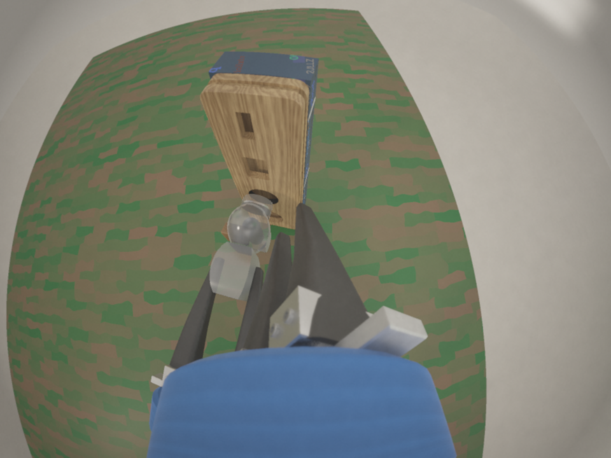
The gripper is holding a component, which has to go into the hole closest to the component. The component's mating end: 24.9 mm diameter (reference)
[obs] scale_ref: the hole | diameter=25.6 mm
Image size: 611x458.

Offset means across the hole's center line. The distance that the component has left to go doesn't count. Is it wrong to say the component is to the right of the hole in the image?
Yes
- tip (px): (258, 201)
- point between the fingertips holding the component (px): (239, 263)
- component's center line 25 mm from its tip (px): (249, 229)
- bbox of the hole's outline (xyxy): [248, 189, 278, 204]
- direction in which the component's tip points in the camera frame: [0.21, -0.92, 0.32]
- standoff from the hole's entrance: 4.7 mm
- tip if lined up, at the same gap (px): (261, 202)
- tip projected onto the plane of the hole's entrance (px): (260, 196)
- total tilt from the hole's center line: 0 deg
